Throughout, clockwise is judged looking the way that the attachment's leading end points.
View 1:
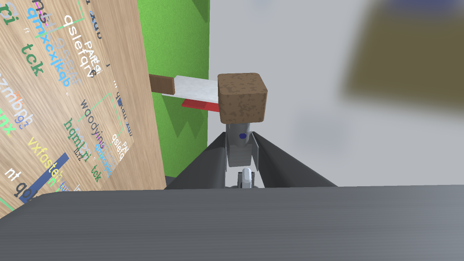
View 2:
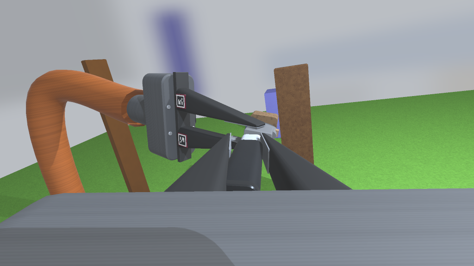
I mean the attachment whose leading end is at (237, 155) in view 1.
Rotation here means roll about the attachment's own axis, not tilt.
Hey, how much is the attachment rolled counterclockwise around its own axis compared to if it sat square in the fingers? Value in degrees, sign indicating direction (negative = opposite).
6
